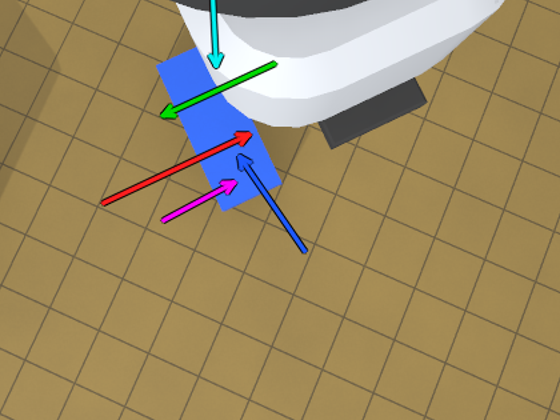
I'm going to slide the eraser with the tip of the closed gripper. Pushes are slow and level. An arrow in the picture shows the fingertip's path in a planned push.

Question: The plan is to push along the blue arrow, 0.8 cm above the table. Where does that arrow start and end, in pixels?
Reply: From (304, 251) to (239, 156)

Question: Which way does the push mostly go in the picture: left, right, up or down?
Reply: up

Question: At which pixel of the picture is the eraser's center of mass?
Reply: (219, 125)

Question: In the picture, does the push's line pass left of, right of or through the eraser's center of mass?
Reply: Through it

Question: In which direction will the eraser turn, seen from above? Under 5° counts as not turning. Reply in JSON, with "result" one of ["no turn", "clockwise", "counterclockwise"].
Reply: {"result": "no turn"}
